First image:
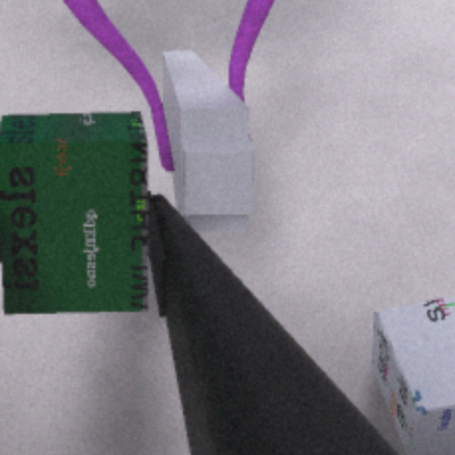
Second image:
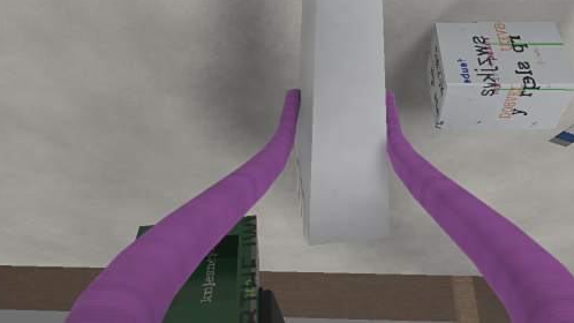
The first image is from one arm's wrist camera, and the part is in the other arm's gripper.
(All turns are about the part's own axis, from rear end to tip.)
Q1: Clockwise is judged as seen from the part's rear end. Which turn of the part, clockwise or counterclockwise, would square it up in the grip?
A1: Clockwise
